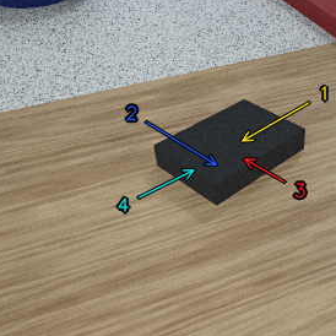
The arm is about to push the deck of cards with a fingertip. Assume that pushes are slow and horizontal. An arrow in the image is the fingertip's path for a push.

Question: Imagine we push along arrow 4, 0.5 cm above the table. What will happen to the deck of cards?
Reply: It slides along with almost no turn.
